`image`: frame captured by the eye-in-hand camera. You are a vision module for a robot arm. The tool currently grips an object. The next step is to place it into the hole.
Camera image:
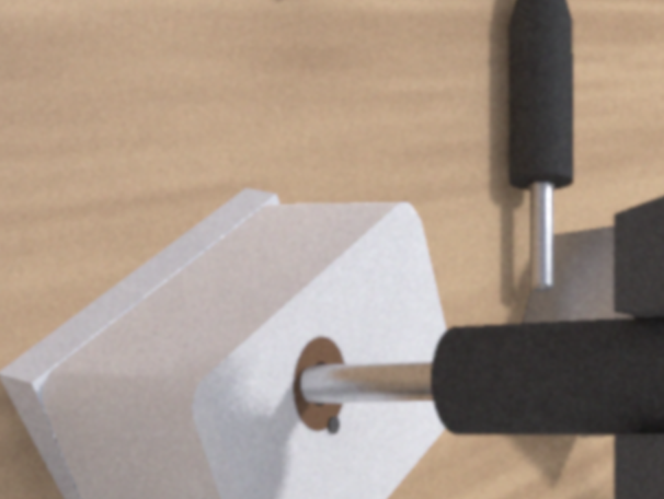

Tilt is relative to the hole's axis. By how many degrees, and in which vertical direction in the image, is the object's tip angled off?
4° down

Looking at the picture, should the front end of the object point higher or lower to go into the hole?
higher

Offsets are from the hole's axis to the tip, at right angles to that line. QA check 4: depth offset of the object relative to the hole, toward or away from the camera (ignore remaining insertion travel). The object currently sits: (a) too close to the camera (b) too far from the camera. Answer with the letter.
a

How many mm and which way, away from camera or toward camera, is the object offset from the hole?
2.6 mm toward the camera.
